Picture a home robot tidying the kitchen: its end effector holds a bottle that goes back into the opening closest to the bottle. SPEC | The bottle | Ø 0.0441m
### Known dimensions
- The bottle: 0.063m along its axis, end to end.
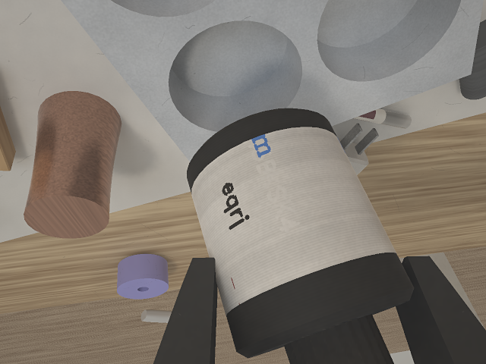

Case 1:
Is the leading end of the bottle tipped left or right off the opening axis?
left
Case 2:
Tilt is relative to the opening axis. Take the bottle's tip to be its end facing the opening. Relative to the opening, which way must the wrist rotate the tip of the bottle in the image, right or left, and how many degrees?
Right, 6.3 degrees
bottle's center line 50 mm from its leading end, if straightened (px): (301, 324)
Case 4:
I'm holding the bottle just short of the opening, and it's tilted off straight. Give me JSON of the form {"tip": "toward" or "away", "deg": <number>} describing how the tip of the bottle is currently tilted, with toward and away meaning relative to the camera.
{"tip": "toward", "deg": 12.2}
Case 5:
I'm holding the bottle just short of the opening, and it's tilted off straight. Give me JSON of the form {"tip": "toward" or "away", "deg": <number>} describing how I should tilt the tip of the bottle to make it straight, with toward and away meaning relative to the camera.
{"tip": "away", "deg": 12.2}
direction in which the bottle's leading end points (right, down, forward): [-0.30, -0.85, 0.42]
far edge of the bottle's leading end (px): (263, 180)
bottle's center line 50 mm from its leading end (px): (325, 325)
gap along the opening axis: 32.2 mm
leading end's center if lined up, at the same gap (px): (253, 153)
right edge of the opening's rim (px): (302, 67)
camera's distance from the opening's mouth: 13.5 cm
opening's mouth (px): (236, 84)
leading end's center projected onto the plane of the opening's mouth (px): (240, 84)
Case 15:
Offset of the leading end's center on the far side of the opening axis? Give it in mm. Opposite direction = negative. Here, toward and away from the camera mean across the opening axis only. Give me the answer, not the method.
0.6
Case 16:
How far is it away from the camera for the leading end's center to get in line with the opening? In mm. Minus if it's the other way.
-0.6
